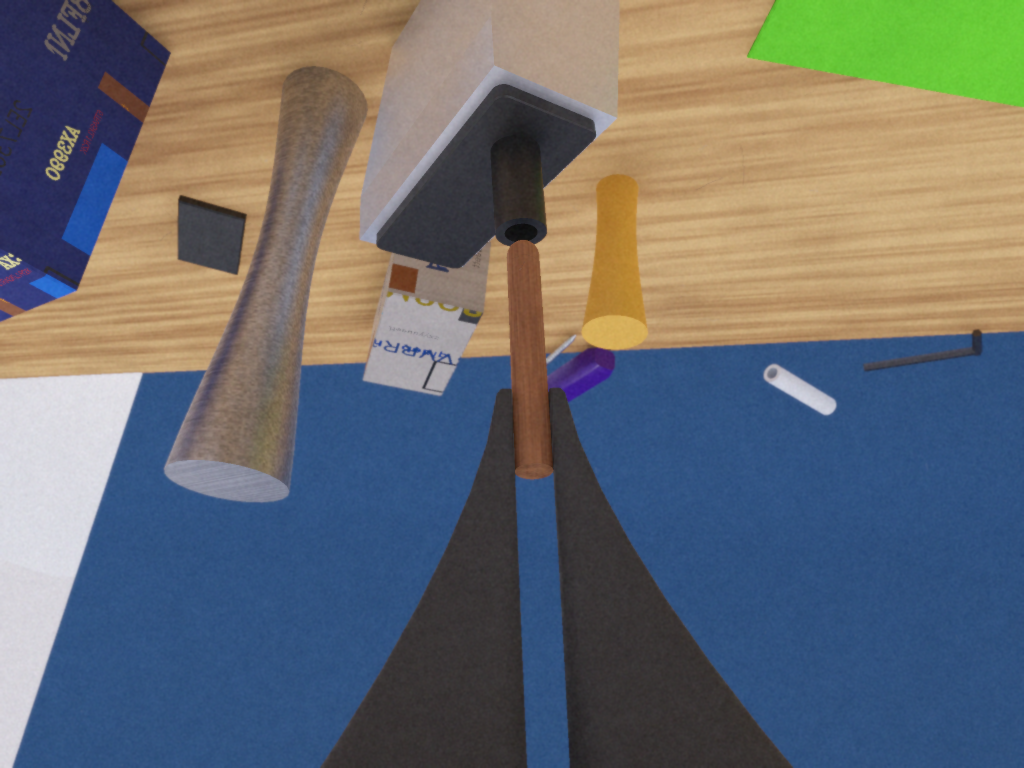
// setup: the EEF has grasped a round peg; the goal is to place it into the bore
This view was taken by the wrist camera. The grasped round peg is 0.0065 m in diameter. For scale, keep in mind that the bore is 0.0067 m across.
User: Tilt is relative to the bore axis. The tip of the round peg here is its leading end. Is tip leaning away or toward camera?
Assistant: away

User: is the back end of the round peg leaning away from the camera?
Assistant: no

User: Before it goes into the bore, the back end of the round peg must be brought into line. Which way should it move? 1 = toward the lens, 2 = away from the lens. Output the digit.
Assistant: 2

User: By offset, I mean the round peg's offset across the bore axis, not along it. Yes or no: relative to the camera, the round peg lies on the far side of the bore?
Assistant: No

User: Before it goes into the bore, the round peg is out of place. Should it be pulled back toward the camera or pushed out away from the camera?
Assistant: Pushed out

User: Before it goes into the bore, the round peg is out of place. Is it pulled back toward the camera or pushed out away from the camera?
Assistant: Pulled back
